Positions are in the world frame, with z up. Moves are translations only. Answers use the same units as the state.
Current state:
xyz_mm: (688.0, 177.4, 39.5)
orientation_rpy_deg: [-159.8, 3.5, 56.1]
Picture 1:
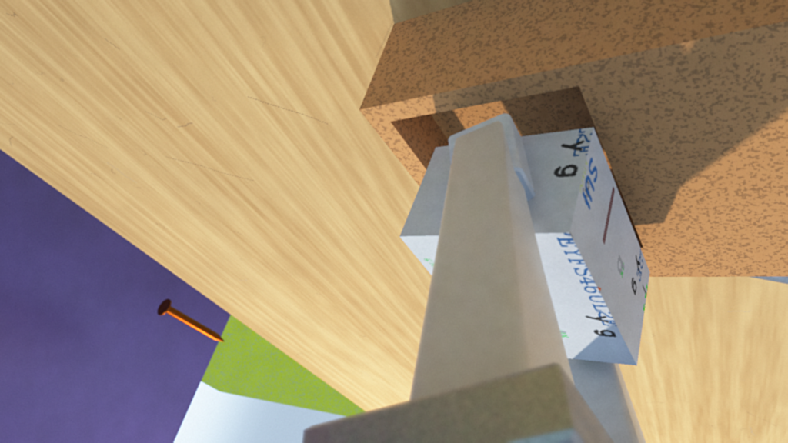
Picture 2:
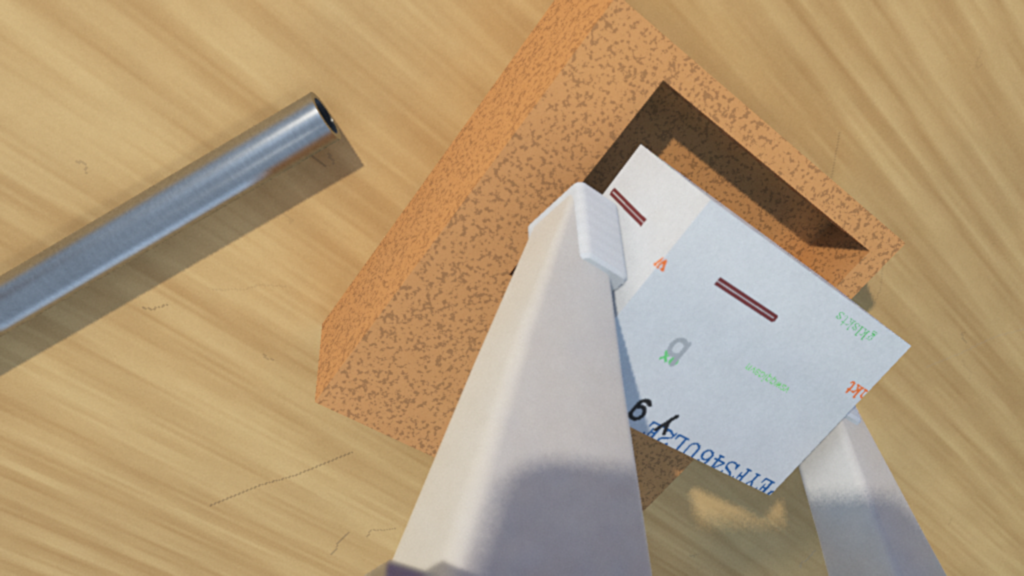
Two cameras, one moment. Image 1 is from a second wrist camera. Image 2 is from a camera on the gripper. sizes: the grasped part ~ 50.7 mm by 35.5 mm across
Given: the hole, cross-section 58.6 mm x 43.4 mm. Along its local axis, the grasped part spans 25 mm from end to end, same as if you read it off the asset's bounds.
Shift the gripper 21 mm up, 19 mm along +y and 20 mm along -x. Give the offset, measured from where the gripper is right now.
(-20.0, 19.0, 21.0)
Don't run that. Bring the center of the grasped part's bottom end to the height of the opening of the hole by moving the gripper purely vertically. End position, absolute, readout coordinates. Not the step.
(688.0, 177.4, 33.7)
